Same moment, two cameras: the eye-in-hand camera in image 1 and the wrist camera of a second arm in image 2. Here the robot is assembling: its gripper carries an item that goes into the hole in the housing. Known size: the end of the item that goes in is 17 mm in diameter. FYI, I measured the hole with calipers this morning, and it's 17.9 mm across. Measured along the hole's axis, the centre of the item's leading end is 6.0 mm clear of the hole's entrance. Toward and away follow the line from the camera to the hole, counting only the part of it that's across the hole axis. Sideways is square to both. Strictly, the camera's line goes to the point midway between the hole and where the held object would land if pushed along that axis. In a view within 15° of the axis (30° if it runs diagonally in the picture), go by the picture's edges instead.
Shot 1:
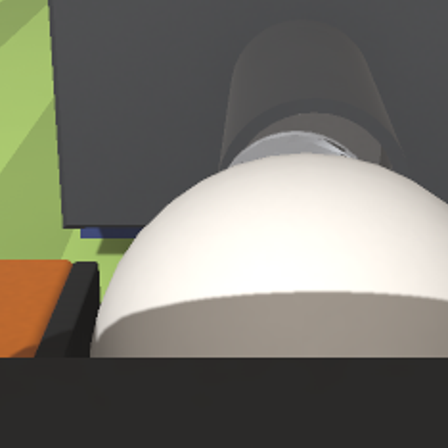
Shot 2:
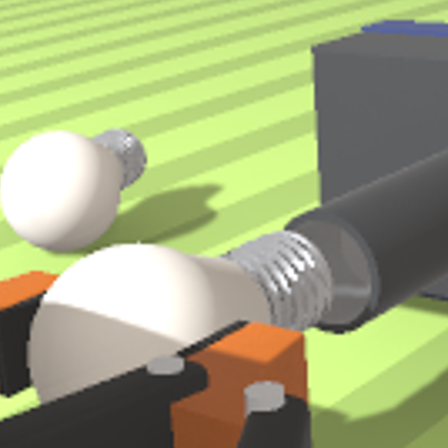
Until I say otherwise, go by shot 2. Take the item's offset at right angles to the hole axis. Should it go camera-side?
Yes.
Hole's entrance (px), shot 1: (313, 193)
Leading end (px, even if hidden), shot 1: (295, 205)
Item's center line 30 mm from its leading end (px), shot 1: (304, 332)
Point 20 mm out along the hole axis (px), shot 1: (321, 262)
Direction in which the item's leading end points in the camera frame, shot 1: [0.03, -0.30, 0.95]
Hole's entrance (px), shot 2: (325, 273)
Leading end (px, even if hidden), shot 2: (293, 278)
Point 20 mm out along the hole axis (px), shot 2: (249, 311)
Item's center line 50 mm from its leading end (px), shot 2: (70, 386)
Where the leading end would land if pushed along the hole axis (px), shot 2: (315, 267)
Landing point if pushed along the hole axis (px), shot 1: (294, 187)
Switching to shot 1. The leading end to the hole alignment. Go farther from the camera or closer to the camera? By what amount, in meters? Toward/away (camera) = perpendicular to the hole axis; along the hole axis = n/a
Farther, 0.001 m
